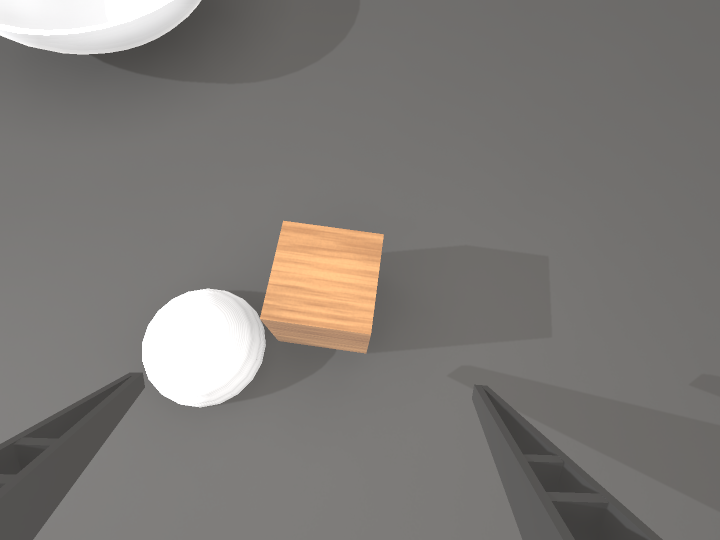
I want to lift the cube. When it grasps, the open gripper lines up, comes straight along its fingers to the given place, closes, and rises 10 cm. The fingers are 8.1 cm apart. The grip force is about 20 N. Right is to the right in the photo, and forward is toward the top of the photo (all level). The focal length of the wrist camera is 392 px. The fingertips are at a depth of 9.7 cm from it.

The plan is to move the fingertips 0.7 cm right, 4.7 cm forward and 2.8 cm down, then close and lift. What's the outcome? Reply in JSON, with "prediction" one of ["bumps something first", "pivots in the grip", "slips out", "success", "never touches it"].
{"prediction": "success"}

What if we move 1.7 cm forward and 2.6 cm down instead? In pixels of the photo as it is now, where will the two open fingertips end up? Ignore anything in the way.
(193, 334) and (444, 344)

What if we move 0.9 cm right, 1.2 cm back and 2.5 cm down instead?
(206, 432) and (481, 441)
